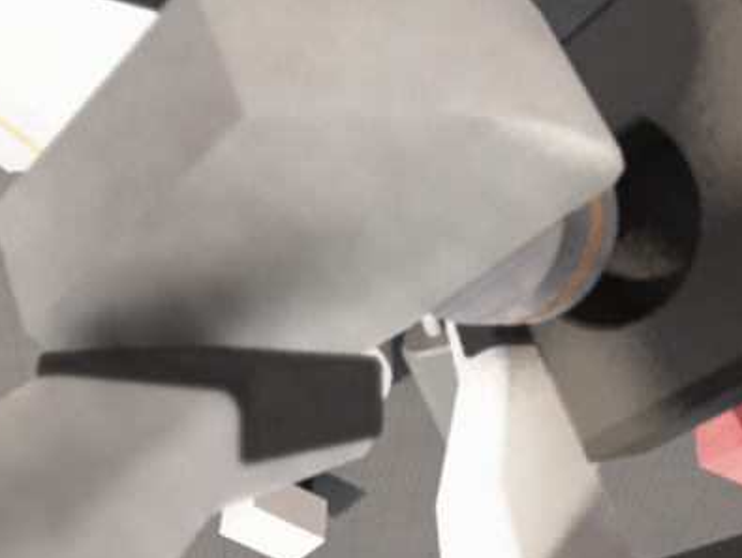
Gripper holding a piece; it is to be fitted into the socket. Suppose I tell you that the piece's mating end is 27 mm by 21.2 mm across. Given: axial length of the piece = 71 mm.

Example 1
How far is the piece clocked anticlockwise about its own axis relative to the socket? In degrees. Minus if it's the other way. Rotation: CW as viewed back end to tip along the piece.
1.1
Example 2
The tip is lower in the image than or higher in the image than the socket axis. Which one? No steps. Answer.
lower
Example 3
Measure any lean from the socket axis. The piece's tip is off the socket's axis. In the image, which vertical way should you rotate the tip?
Up
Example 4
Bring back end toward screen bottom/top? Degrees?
Toward screen bottom, 1.9°
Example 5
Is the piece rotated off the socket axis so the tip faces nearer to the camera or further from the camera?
further
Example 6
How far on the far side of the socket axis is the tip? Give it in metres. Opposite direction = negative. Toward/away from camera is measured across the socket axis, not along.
0.0075
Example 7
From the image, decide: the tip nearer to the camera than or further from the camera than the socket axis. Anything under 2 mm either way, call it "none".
further
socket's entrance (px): [598, 220]
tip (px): [544, 221]
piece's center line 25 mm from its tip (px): [430, 208]
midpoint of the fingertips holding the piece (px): [273, 175]
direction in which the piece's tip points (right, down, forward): [0.69, 0.04, 0.72]
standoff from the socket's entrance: 0.0012 m
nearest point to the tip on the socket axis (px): [593, 219]
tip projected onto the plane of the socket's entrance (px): [550, 222]
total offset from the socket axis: 0.0075 m
